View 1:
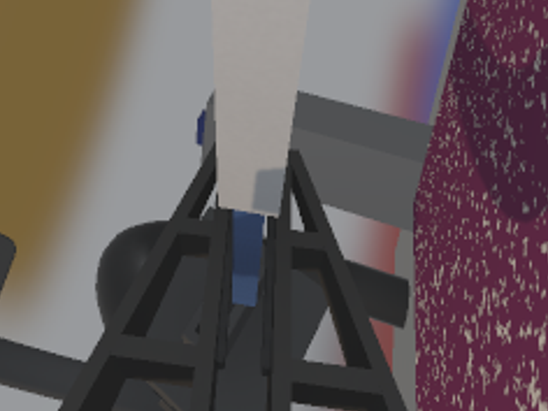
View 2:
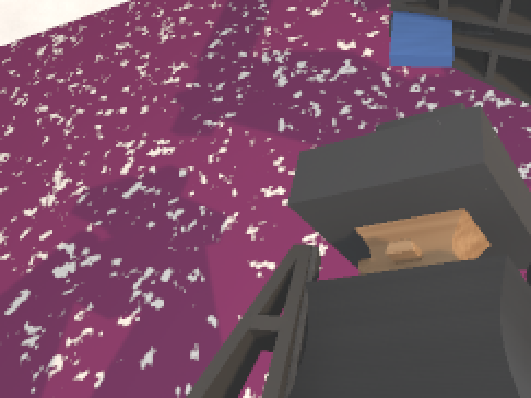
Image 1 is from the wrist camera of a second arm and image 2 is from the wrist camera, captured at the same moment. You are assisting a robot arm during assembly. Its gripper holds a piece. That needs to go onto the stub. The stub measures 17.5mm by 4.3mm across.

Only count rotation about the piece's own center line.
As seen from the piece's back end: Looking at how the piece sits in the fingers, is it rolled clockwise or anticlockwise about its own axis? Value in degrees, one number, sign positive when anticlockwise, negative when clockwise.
25.3

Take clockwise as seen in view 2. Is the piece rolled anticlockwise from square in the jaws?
Yes

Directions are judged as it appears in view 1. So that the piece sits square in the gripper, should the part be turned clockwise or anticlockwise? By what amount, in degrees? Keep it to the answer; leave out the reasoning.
Anticlockwise, 25.3°

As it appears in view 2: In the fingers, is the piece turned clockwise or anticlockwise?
Anticlockwise
